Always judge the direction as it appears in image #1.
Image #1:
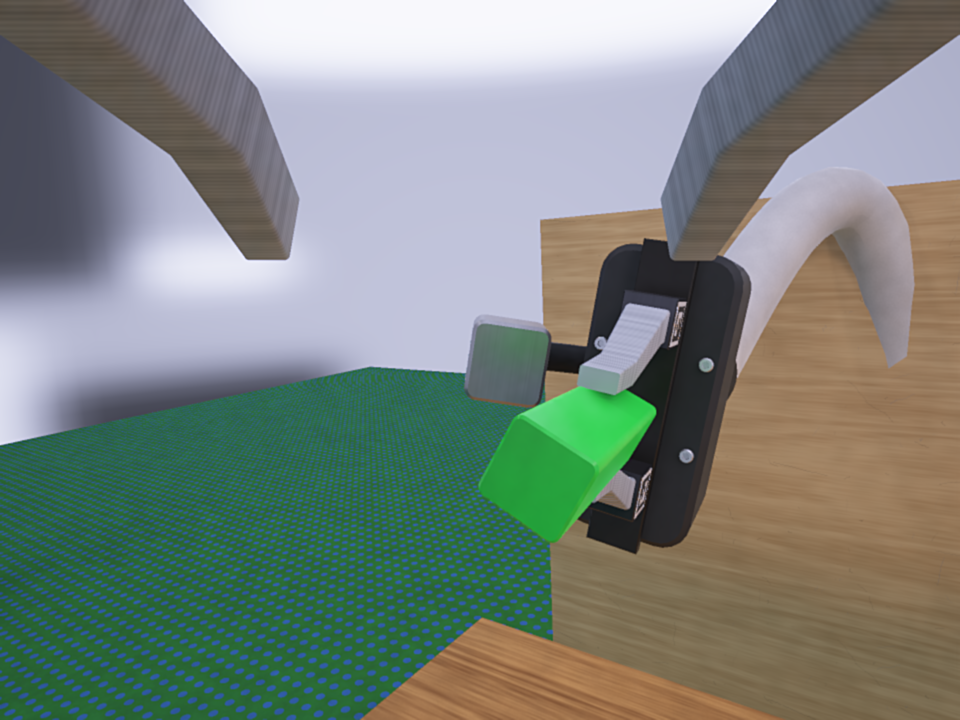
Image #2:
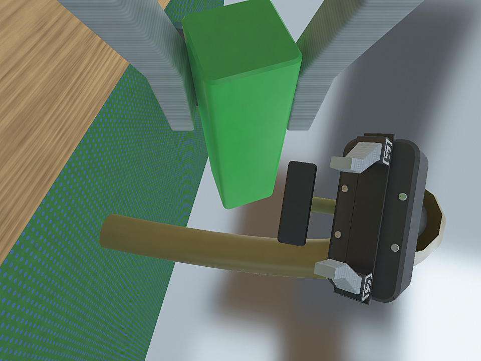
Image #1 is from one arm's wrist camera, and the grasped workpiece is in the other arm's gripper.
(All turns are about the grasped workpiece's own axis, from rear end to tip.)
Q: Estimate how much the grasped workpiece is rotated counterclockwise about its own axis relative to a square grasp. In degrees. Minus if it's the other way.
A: -19
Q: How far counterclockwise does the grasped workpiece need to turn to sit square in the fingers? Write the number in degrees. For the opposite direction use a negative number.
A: 19
